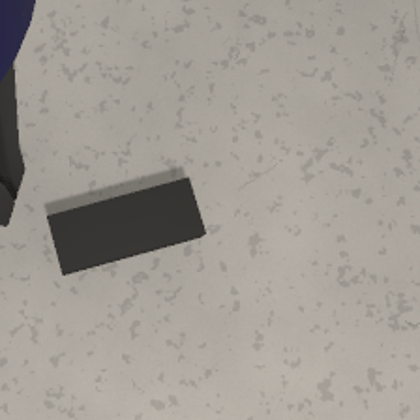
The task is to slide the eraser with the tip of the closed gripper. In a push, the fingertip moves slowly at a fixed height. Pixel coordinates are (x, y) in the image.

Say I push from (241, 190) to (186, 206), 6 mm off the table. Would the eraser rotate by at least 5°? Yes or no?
No
